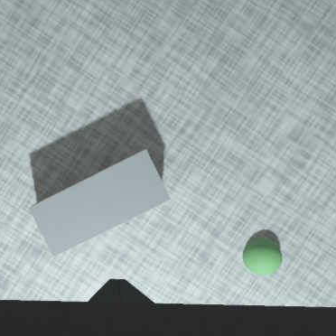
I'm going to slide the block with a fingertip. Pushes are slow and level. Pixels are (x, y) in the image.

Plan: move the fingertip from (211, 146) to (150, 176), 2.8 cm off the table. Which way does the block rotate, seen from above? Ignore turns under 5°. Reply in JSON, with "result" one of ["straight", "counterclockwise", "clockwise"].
{"result": "straight"}
